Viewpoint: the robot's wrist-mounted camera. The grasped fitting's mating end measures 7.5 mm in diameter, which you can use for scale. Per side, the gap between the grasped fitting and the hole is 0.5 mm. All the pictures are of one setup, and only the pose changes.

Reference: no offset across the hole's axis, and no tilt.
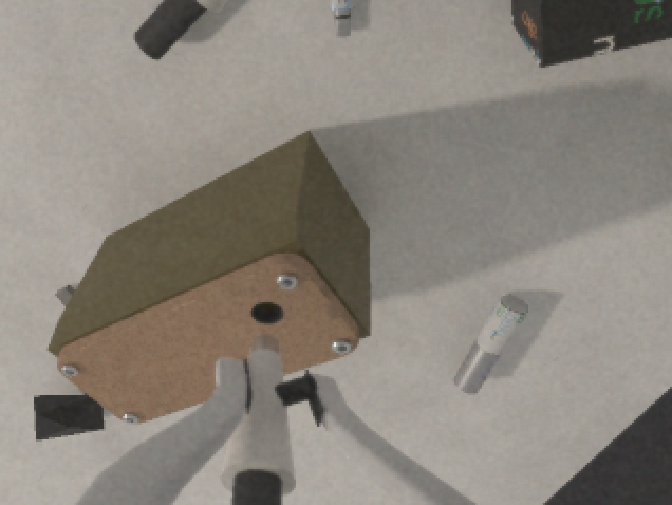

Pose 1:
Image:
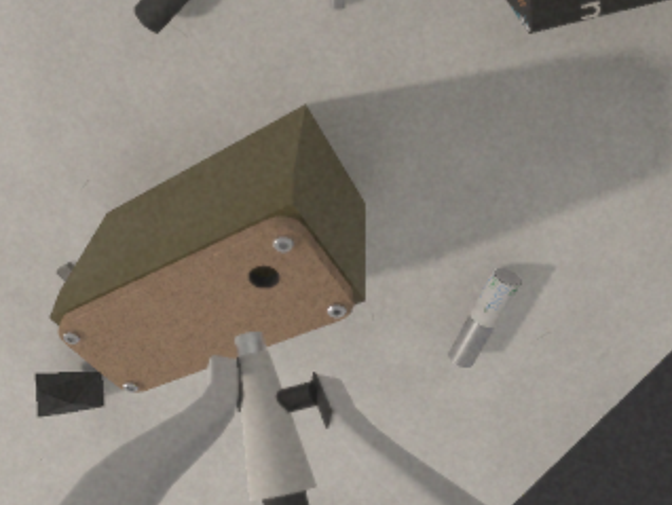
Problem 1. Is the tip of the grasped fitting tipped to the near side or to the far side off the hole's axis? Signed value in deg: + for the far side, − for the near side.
-30

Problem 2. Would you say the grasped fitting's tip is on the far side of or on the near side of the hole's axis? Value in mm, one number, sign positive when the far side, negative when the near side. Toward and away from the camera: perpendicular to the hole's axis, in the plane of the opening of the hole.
-0.5
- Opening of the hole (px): [264, 277]

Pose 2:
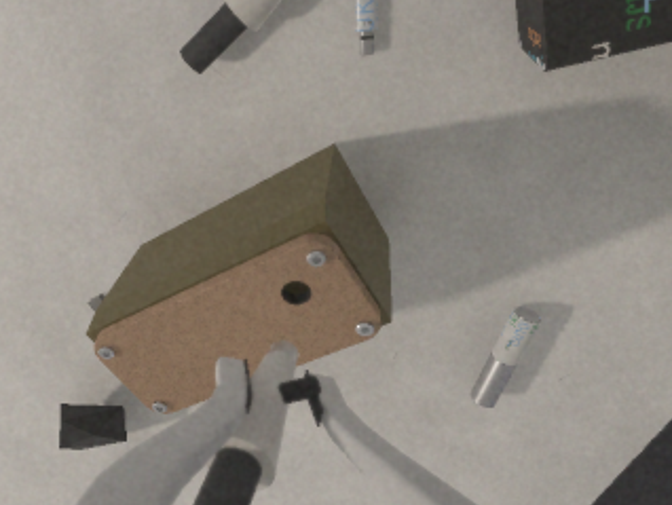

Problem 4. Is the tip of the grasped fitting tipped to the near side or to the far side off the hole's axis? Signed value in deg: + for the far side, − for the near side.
+3

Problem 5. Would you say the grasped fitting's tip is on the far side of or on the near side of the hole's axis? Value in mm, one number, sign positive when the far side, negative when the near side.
-0.9
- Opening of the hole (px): [296, 293]

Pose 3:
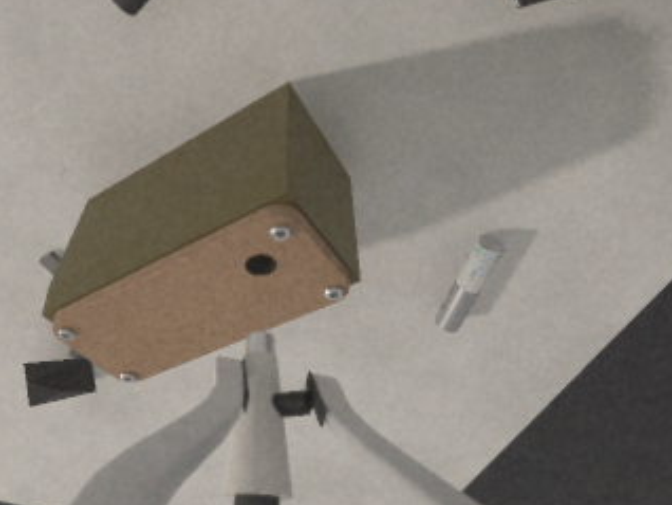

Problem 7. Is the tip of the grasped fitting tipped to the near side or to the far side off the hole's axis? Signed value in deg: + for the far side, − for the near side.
-18

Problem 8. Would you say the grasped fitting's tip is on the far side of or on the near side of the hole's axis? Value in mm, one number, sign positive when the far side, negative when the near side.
+2.3
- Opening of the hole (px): [261, 265]

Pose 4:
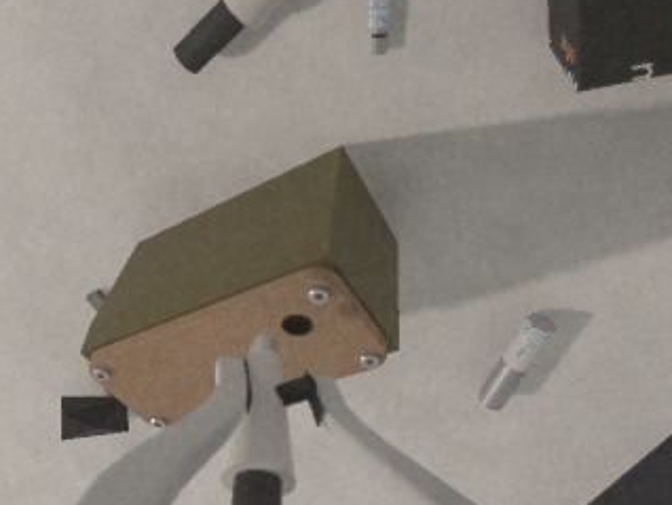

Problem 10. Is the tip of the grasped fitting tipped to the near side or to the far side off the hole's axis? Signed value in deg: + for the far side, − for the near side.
0

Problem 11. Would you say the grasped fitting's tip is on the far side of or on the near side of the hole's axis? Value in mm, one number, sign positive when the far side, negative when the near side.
-5.0
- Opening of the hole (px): [297, 325]

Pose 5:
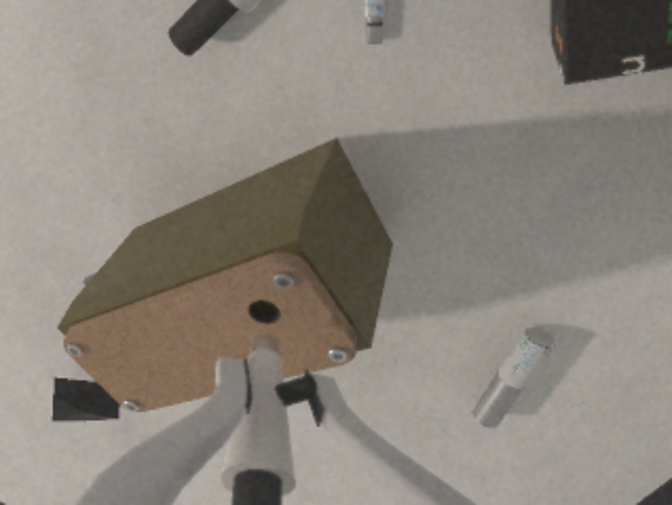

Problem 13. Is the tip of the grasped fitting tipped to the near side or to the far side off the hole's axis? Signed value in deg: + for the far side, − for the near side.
0

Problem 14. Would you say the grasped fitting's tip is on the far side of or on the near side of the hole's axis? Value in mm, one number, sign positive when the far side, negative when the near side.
+0.6
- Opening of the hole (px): [264, 312]

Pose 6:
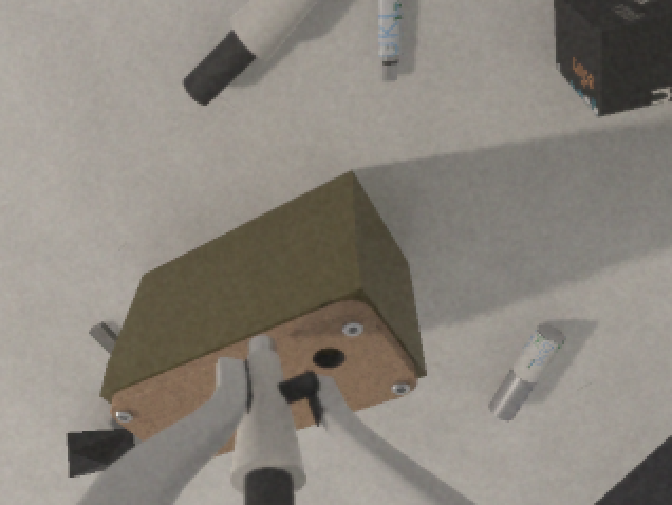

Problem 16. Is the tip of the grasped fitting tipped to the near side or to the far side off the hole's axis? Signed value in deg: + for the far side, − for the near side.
+1

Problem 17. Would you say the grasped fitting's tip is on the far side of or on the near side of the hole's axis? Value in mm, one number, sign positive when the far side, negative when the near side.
-12.1
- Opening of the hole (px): [329, 358]

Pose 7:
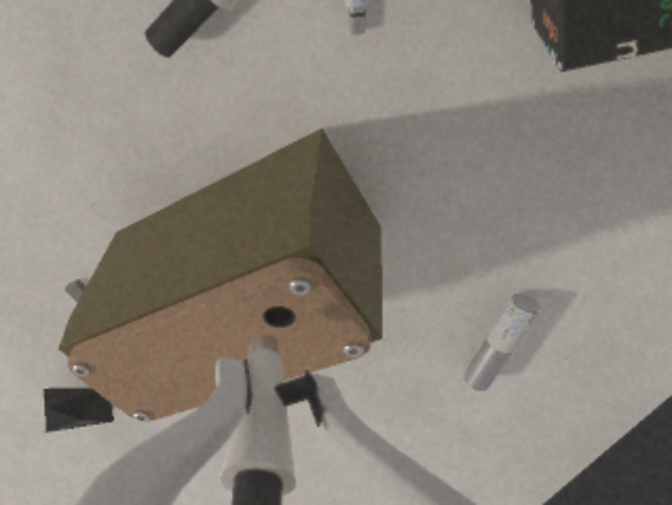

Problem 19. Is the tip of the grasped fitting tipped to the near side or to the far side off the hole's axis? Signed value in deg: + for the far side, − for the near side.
+2

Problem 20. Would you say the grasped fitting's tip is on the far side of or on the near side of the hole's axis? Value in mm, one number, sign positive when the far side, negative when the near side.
-0.6
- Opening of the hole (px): [279, 317]
